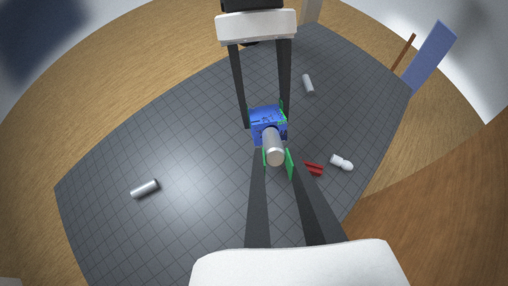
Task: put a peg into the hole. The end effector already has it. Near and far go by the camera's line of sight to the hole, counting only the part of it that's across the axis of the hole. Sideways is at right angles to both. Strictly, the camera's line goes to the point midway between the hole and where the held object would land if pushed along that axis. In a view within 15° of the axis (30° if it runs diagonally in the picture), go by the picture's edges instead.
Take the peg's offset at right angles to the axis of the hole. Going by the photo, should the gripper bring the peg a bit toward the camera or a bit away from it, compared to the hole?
A bit away from the camera, 6 mm.
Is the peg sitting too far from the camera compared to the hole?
No
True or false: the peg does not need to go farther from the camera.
False
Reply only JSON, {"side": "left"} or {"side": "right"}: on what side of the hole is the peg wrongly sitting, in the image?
{"side": "left"}
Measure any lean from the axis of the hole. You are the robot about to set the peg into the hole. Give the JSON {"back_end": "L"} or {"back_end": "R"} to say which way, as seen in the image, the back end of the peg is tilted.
{"back_end": "L"}
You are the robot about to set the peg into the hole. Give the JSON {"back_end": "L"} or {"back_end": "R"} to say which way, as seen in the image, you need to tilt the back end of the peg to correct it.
{"back_end": "R"}
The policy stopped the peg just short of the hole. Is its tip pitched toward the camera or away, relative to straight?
Its tip is pitched away from the camera.
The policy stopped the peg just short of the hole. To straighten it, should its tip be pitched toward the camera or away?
Its tip should be pitched toward the camera.
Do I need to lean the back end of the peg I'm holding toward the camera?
No.
